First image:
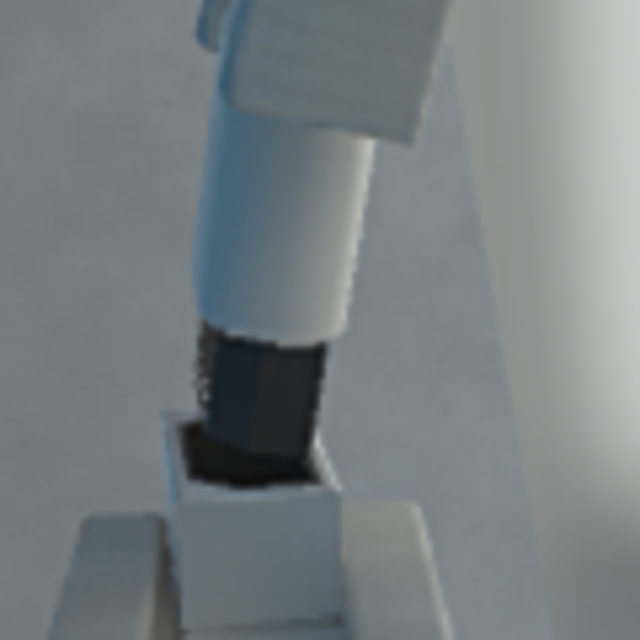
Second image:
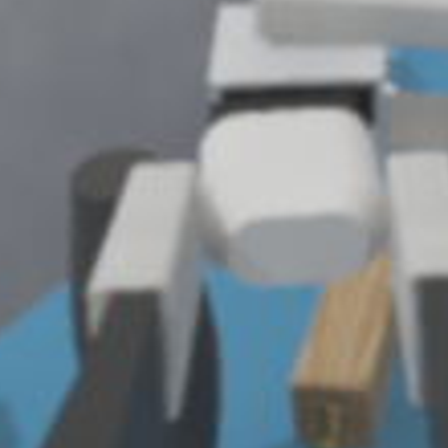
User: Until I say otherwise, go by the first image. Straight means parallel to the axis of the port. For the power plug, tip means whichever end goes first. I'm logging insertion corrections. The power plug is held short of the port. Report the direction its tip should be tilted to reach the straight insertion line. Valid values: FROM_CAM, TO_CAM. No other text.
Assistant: TO_CAM
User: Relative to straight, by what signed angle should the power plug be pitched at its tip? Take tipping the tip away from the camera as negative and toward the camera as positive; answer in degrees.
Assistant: +4°
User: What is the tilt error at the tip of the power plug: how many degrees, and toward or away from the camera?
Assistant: 4° away from the camera
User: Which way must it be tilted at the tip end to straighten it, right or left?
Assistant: right
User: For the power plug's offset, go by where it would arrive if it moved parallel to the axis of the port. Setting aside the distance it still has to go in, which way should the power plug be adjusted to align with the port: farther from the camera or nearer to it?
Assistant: Nearer
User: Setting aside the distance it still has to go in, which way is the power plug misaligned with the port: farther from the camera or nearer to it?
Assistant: Farther
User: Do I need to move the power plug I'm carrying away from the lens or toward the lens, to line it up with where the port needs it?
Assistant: I need to move it toward the lens.
